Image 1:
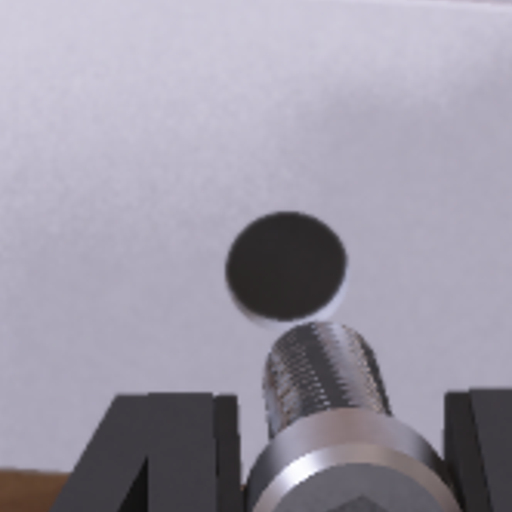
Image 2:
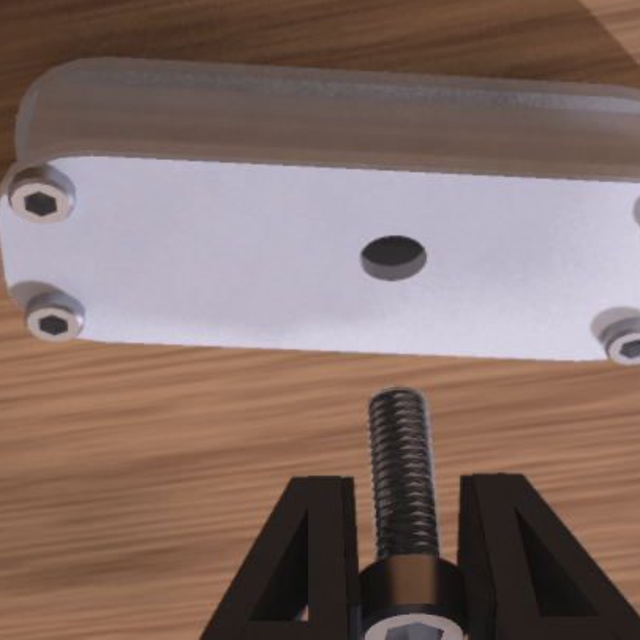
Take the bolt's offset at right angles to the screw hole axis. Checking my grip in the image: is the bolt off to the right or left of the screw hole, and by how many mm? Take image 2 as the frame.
Left, 1 mm
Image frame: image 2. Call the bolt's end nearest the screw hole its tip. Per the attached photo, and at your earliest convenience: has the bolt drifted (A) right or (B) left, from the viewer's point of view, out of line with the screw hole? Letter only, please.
B
